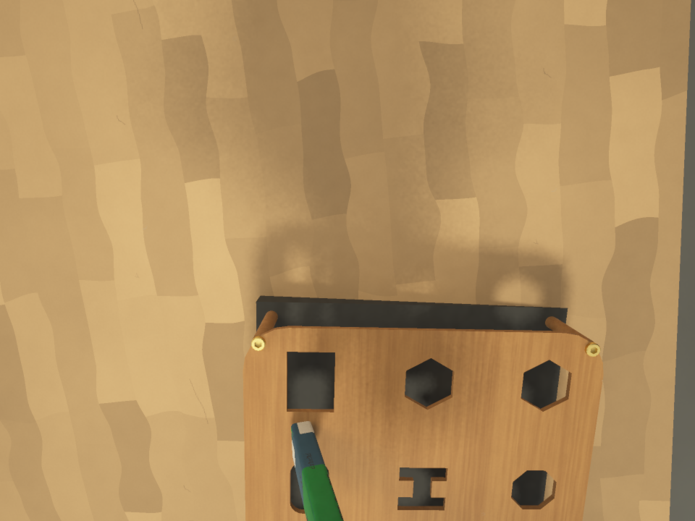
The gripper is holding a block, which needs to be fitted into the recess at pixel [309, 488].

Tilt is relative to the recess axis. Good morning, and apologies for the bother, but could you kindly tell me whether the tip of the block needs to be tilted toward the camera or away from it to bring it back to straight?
Toward
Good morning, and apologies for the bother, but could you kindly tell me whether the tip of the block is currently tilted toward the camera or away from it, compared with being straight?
Away
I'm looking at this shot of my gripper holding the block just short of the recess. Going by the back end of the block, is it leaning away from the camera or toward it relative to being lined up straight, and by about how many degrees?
Toward the camera, 2°
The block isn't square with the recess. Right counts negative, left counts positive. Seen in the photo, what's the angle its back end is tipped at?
-13°
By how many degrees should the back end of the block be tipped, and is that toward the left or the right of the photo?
13°, toward the left.
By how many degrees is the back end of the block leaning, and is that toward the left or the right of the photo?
13°, toward the right.
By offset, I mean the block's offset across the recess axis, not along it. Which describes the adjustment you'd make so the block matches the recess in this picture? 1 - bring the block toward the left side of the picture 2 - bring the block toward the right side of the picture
2
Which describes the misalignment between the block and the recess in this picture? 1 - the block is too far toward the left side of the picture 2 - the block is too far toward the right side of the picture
1
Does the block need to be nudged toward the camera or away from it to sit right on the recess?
Away from it
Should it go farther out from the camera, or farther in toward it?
Farther out from the camera, 19 mm.
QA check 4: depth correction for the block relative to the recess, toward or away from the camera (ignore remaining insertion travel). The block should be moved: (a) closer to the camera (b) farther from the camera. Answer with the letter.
b
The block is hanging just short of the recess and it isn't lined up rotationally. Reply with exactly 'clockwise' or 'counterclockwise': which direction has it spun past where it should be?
counterclockwise
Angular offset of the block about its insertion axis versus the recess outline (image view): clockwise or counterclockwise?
counterclockwise
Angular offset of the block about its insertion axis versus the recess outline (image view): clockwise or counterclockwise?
counterclockwise
